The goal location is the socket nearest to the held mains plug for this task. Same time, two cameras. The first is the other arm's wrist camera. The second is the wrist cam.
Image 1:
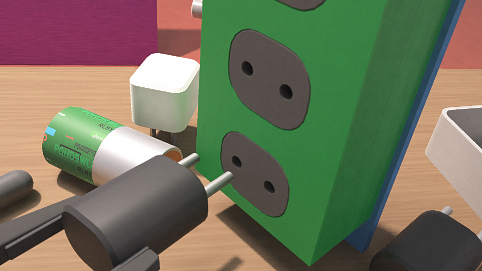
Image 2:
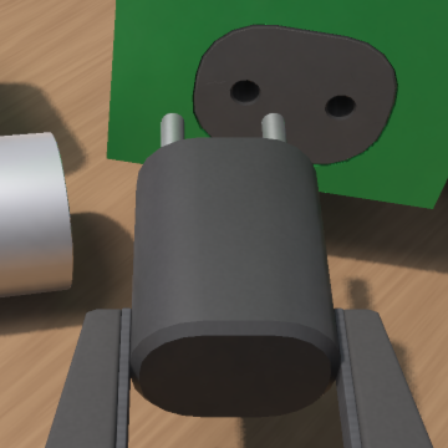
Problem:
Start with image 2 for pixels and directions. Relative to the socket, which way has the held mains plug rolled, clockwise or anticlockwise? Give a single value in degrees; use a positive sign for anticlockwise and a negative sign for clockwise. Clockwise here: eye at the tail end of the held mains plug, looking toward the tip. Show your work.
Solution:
Across its tip, its midline runs from (161, 120) to (283, 120)
Matched to the socket, that would run from (162, 115) to (282, 125)
So it's rolled about 6° anticlockwise
So: 6

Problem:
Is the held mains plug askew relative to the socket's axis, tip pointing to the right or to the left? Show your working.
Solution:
Tip at (222, 120)
50 mm back along its center line: (232, 330)
If it were straight, that would be at (200, 326)
The difference has a component of 32.2 px to the right
At about 6.34 px/mm, that's 32.2 / 6.34 = 5.1 mm
Its tail end leans asin(5.1 / 50) = 6° that way, so its tip points to the left
So: left

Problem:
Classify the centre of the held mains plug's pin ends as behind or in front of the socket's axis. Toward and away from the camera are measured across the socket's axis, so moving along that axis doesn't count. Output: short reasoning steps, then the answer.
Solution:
Image 2: tip at (222, 120), socket at (293, 100)
Image 1: tip at (213, 166), socket at (252, 174)
Let g be the gap along the axis, d the offset away from image 2's camera, and s the offset to the right in image 2
s ≈ -13.2 mm
In image 2 it looks 3.8 mm out along the axis: 0.61 g + 0.79 d + 0.05 s = 3.8
In image 1 it looks -10.8 mm across the axis (down is positive): 0.69 d + 0.73 s = -10.8
Solving: g = 9.5 mm, d = -1.7 mm
So: in front

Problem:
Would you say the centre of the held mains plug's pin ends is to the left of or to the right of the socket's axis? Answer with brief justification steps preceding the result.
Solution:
Tip at (222, 120), socket at (293, 100)
Gap along the axis ≈ 9.5 mm
Pushed straight in, it lands at (226, 89)
Its miss has a component of 67.3 px to the left
Scale that way ≈ 5.11 px/mm
Offset = 67.3 / 5.11 = 13.2 mm
So: left

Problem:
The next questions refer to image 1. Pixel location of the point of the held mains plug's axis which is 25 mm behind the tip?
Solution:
(166, 195)

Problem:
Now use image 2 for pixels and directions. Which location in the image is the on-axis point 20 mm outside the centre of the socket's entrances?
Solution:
(290, 169)

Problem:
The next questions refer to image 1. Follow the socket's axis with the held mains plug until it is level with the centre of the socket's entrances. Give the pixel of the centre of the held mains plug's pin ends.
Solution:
(230, 157)
